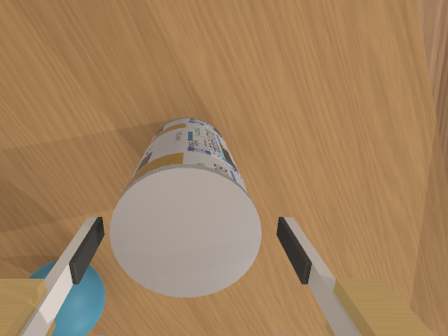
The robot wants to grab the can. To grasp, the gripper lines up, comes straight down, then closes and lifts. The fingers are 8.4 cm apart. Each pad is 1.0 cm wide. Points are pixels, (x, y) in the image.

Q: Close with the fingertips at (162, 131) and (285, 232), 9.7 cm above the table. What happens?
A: It slips out as the fingers close.
